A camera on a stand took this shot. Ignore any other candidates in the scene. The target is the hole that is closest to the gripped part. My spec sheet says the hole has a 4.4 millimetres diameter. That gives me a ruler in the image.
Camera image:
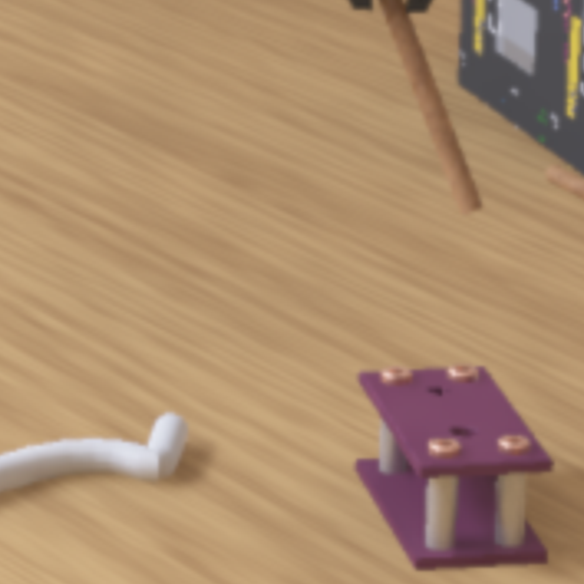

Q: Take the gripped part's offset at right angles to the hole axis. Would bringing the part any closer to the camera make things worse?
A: No
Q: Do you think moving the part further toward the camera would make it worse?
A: No
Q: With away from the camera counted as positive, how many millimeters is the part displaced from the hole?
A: 6.1 mm
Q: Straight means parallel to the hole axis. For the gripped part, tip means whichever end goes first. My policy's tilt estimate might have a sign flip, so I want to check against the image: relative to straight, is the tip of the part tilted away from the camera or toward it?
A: The tip is tilted toward the camera.
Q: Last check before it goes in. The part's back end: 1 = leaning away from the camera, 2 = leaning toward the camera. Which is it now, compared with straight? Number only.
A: 1
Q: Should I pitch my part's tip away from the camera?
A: Yes.
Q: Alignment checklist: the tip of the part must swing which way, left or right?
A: left
